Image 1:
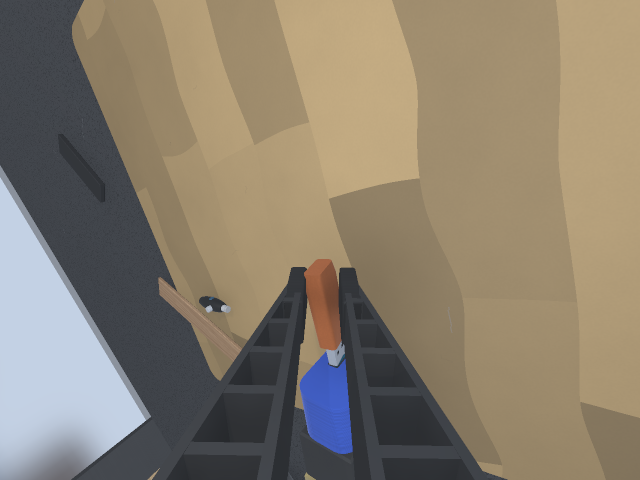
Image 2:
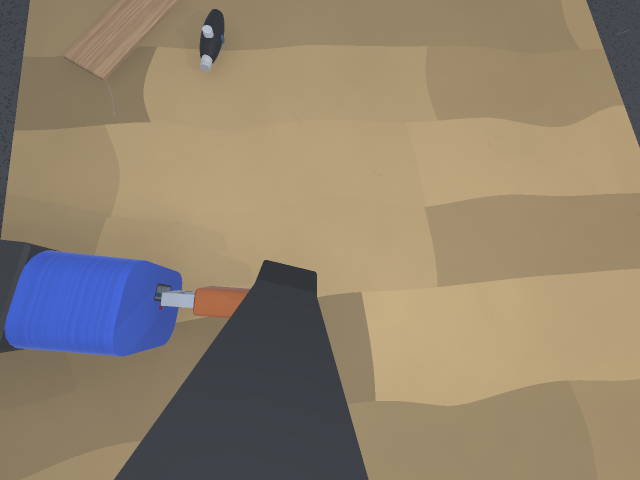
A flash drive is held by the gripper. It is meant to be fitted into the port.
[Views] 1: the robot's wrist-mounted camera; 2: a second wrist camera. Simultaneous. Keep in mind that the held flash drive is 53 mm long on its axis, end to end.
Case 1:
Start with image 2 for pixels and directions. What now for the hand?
Tilt the flash drive's back end 5° away from the viewer, pivoting on its tip. Turn it 8° clockwise, as seen from its back end. Shift the flash drive 1.4 mm toward the top of the picture and 2.9 mm away from the viewer. Then guide it straight in.

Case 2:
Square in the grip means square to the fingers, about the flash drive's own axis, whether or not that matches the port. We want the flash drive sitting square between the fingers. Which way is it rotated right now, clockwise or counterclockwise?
Right now it's rotated clockwise, by 25°.

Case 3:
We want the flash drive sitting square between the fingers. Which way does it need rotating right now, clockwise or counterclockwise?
It needs rotating counterclockwise, by 25°.
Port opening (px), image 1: (339, 357)
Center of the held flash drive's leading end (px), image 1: (337, 356)
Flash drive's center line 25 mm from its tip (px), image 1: (329, 317)
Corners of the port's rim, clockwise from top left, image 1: (341, 349), (349, 352), (337, 367), (328, 364)
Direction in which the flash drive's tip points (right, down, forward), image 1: [0.19, 0.91, 0.38]
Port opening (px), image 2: (163, 292)
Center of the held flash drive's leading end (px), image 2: (169, 297)
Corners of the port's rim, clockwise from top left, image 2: (157, 284), (170, 287), (168, 300), (154, 299)
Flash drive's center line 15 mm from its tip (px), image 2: (210, 300)
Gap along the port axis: 3.5 mm
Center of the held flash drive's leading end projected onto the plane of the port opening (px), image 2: (159, 296)
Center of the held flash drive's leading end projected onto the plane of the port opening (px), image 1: (338, 362)

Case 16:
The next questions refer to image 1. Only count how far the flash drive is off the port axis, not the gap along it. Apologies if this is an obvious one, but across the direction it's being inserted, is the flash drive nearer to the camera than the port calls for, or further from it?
nearer
